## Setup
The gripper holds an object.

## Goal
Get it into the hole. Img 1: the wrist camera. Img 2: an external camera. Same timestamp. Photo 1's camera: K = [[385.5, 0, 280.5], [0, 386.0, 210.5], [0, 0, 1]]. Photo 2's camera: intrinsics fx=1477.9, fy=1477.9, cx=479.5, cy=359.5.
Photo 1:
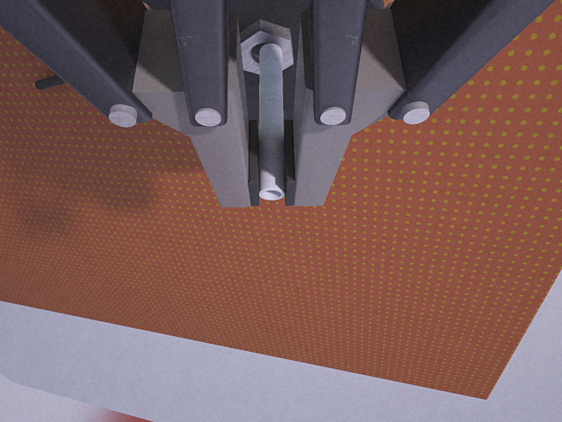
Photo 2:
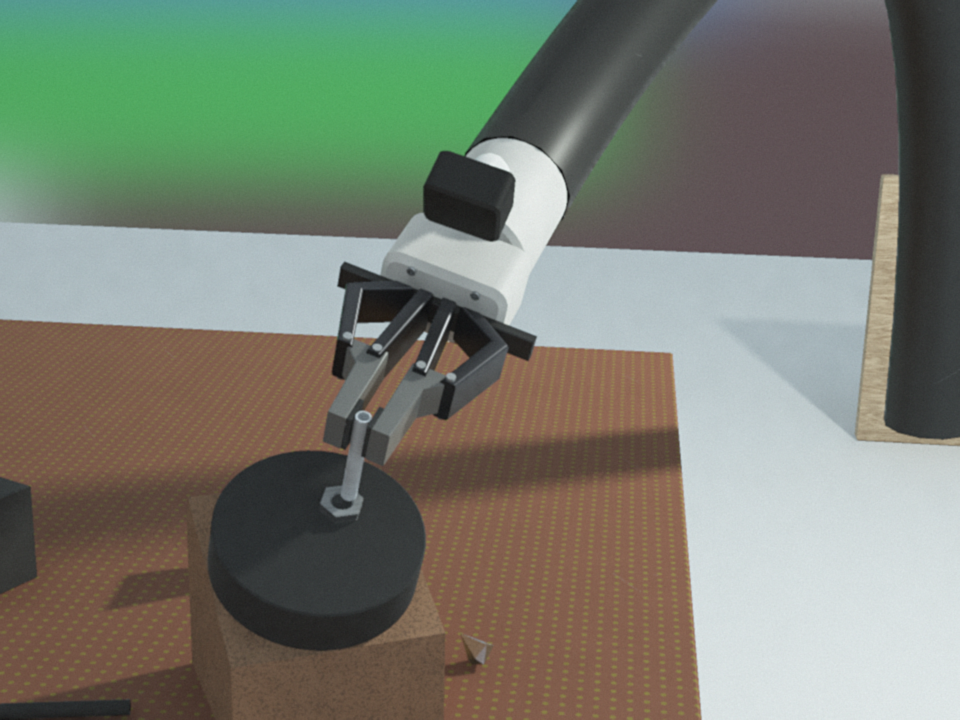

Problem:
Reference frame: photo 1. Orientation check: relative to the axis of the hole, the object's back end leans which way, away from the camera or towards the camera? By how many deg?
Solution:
0 degrees
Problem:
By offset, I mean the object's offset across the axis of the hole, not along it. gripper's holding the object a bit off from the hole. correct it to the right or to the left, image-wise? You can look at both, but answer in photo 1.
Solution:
to the left
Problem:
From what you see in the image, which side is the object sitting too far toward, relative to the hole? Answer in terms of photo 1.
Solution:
The right
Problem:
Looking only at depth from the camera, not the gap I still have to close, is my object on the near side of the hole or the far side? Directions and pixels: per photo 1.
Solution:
It's on the near side.
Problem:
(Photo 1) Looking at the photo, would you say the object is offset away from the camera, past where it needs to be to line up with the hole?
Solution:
No
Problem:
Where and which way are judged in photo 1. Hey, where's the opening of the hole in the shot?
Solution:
(265, 55)
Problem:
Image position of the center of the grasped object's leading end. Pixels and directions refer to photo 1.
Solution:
(270, 52)
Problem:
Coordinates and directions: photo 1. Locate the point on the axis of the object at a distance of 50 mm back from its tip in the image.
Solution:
(271, 186)
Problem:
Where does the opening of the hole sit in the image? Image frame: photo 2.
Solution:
(341, 500)
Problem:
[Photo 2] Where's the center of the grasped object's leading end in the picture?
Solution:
(348, 494)
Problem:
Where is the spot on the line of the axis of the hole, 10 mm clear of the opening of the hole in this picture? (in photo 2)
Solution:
(344, 486)
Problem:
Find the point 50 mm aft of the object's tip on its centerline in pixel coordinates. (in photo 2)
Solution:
(362, 420)
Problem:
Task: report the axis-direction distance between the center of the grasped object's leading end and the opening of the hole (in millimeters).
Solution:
2 mm
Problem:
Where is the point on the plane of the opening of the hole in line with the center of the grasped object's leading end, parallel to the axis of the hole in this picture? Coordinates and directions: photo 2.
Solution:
(348, 497)
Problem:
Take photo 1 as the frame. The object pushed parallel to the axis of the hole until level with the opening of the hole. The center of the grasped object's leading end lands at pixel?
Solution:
(270, 48)
